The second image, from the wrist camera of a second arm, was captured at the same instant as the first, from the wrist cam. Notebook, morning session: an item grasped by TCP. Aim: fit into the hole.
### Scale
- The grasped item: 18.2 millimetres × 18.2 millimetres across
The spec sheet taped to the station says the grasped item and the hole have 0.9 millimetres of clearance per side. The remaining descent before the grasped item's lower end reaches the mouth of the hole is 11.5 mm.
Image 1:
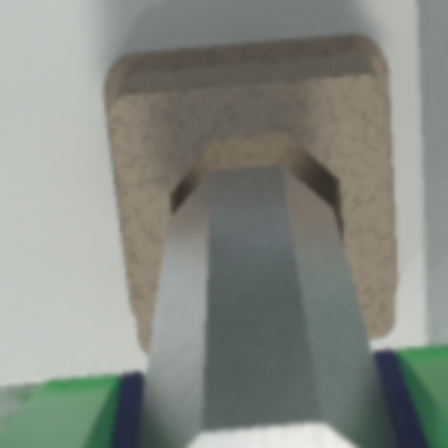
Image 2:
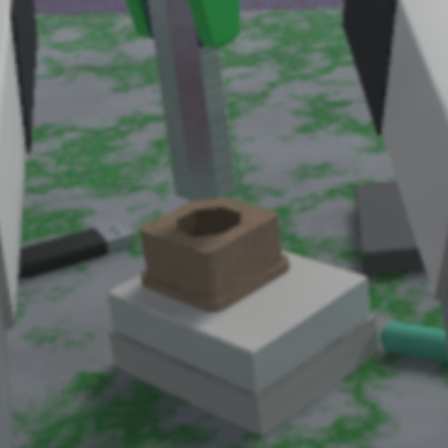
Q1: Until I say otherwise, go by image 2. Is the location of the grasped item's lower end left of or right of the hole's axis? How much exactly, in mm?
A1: Right, 0.6 mm
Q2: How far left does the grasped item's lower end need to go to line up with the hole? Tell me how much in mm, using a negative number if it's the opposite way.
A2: +0.6
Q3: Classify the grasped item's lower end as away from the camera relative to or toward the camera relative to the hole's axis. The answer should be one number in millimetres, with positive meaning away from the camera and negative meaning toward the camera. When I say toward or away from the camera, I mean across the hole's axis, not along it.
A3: -0.6
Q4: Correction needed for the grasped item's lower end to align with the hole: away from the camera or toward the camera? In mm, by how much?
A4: Away, 0.6 mm
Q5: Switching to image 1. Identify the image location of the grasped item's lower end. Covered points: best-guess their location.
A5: (252, 249)
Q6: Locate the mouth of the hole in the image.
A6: (257, 222)
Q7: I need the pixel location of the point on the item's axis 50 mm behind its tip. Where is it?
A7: (264, 423)
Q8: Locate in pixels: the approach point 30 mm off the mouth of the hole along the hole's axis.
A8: (264, 300)
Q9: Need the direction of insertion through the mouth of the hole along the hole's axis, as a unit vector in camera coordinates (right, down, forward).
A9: [-0.03, -0.43, 0.90]
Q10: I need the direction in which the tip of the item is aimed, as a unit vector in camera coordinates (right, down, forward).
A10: [-0.03, -0.43, 0.90]
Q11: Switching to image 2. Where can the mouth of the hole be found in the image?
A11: (208, 221)
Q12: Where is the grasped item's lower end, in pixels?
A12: (205, 187)
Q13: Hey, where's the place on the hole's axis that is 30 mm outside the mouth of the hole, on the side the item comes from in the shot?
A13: (196, 129)
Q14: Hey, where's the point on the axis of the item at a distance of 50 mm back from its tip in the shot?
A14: (184, 27)
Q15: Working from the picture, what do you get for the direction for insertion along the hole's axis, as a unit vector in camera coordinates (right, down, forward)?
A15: [0.13, 0.97, 0.22]
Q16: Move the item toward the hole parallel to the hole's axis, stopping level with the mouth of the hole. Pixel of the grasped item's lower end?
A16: (210, 222)
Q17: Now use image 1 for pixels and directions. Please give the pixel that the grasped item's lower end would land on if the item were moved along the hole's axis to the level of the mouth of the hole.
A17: (250, 223)
